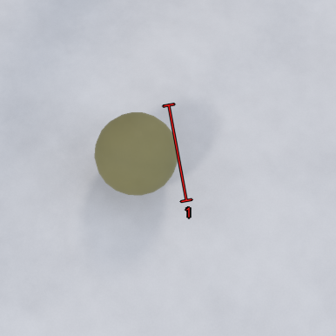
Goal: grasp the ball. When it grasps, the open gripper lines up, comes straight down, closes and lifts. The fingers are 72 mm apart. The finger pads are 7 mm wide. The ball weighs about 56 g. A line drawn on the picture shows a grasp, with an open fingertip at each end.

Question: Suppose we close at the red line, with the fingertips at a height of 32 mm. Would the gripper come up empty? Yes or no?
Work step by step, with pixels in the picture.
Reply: Open fingertips: (168, 105) and (186, 200)
Way in: clear.
The fingers overlap it by 10 mm from their tips.
They only catch its edge, so the first finger pushes it aside.
Answer: Yes
